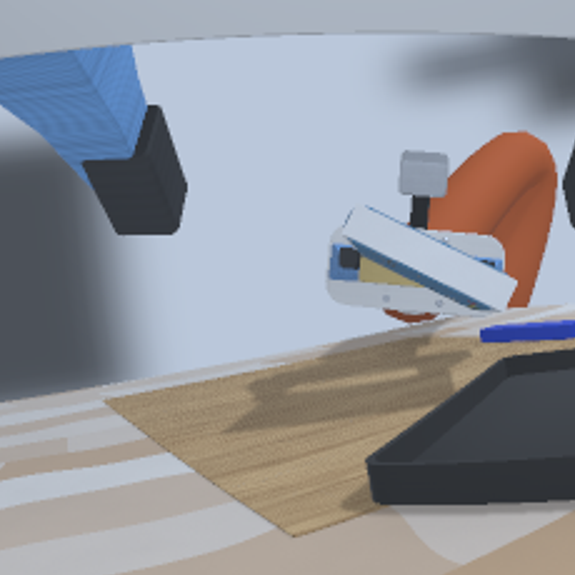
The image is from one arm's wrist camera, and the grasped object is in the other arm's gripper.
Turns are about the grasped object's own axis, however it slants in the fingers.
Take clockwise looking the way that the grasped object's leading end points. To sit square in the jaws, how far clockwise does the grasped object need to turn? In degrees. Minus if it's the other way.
21

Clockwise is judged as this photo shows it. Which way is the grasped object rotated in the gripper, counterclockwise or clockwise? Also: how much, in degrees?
Clockwise, 21°
